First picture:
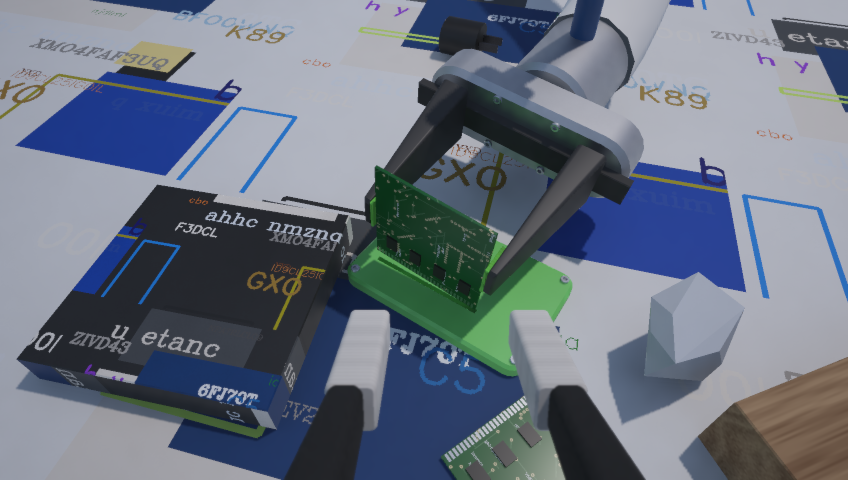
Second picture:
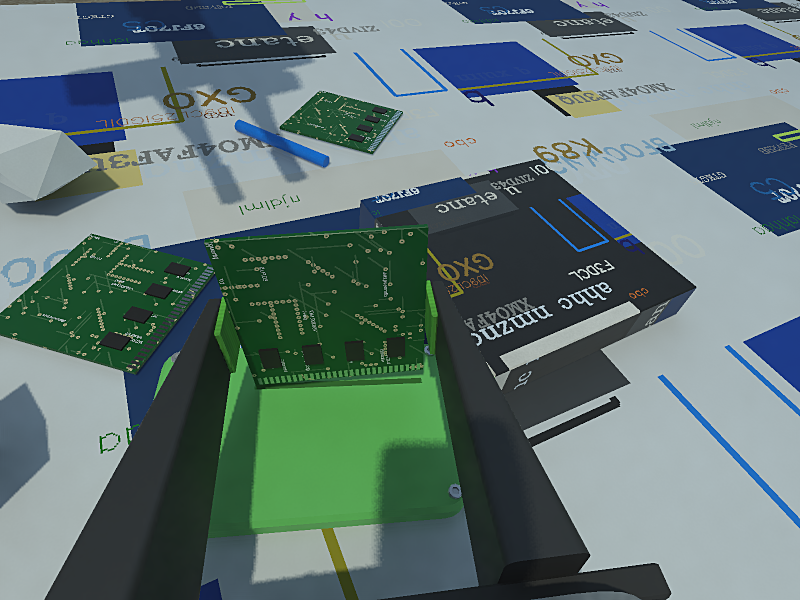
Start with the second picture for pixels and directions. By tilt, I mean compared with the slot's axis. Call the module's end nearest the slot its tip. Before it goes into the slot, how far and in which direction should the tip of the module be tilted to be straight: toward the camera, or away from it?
3.7° away from the camera
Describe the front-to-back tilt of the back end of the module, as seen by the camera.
Leaning away from the camera
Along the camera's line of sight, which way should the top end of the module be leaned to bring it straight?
Toward the camera
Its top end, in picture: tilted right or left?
left
